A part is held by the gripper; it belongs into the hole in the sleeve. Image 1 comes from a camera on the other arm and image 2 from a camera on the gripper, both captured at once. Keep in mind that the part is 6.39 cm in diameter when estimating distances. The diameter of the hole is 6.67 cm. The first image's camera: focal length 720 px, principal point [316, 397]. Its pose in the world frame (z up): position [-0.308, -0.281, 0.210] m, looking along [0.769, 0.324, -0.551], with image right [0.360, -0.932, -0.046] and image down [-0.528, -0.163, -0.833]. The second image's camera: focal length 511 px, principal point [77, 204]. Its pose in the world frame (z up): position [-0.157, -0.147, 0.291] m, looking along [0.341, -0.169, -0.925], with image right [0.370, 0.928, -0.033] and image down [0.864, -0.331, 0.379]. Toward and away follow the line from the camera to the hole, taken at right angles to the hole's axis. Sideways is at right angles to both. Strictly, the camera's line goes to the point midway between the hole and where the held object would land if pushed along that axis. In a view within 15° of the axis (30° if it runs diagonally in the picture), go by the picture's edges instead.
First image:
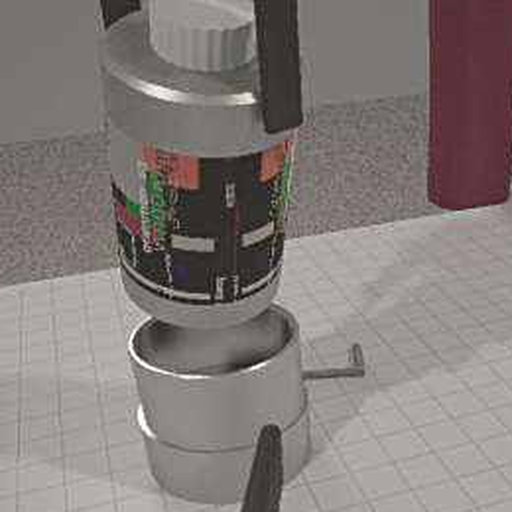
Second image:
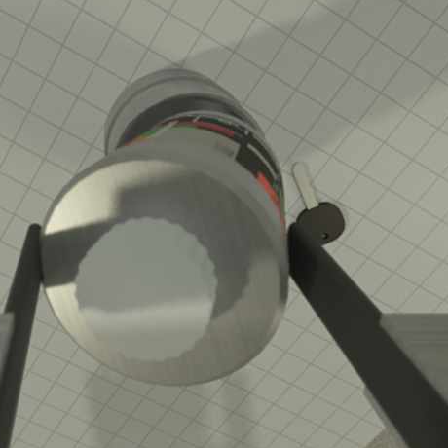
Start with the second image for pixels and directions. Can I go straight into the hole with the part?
No. Tilt the part's rear end 13 degrees right and 14 degrees away from the camera, pivoting on its leading end. Shift the part 1.2 mm left and 2.1 mm away from the camera. Then push it straight in.
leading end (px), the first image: [201, 277]
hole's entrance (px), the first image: [214, 332]
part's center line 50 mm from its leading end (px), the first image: [202, 169]
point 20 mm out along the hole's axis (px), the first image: [208, 290]
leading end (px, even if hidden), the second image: [200, 187]
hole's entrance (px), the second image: [189, 172]
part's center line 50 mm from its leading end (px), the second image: [180, 224]
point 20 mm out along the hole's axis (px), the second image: [197, 187]
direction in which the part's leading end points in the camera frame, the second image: [0.35, -0.27, 0.90]
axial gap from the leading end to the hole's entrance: 26.8 mm
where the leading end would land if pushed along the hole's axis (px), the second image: [189, 167]
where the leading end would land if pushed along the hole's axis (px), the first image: [210, 334]
